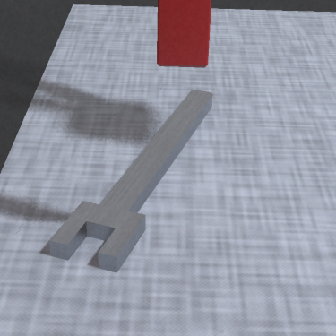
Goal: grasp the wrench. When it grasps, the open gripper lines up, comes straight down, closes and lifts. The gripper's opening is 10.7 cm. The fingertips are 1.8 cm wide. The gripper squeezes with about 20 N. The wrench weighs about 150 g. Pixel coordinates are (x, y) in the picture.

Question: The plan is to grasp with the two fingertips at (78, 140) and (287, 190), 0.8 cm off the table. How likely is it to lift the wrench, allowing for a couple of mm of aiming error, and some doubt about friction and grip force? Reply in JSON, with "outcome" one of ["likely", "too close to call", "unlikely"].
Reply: {"outcome": "too close to call"}
